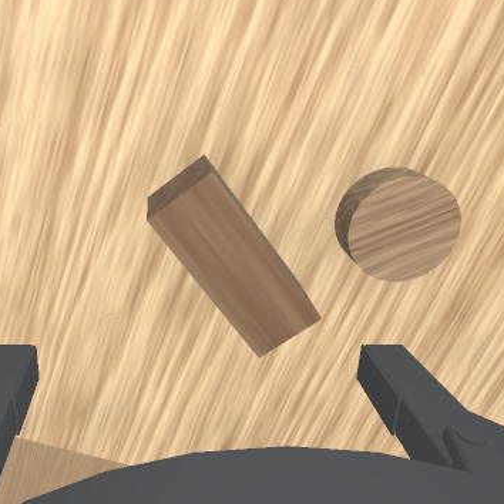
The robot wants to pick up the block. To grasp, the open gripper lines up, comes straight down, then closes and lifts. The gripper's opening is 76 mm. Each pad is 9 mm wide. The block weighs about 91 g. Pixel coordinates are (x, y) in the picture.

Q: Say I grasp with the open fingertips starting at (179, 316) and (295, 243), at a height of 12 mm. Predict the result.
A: It's held firmly, and lifts cleanly.
